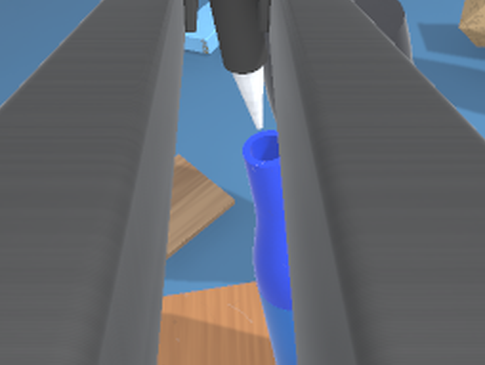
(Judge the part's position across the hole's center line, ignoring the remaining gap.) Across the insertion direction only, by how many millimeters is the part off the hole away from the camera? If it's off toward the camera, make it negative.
-10.5 mm
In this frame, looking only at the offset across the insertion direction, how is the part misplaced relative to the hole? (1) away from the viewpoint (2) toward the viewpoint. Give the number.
2
